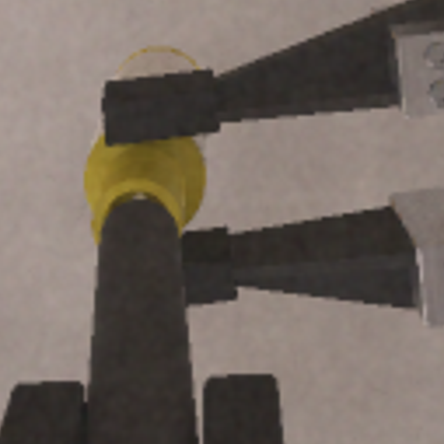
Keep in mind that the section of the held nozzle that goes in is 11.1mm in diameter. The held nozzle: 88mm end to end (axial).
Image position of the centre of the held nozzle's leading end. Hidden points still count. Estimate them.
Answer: (139, 199)

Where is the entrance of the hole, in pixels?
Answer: (137, 224)

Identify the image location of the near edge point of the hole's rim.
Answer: (143, 190)

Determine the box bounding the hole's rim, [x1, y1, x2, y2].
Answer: [102, 190, 171, 259]

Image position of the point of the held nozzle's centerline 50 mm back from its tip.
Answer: (140, 347)

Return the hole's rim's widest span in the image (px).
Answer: 69 px

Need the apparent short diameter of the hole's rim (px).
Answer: 69 px

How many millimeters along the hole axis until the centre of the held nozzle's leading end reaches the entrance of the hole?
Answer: 2.3 mm

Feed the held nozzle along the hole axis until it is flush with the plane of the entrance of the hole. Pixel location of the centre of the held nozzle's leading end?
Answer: (139, 193)

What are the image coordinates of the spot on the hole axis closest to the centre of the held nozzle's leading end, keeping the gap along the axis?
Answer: (136, 230)

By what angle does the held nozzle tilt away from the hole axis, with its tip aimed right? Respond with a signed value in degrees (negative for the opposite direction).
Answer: -5

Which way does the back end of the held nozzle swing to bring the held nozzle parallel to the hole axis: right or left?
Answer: left

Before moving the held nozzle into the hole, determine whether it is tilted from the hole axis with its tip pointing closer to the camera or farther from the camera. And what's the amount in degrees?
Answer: farther, 1°

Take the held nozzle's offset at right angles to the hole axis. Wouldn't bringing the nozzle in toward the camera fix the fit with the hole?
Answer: No
